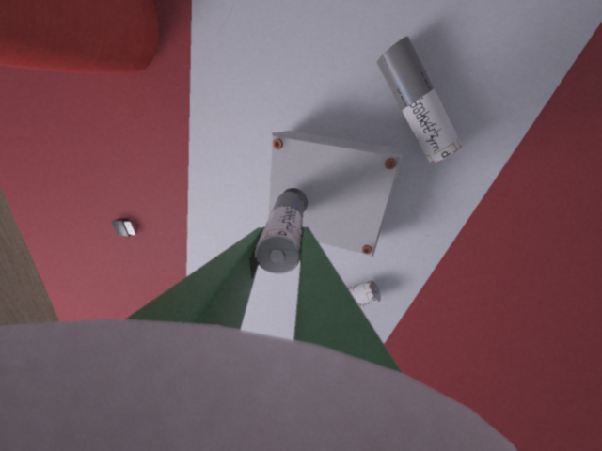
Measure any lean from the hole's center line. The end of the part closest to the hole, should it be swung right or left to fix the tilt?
It should be swung right.
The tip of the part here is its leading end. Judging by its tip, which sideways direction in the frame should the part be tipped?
Right
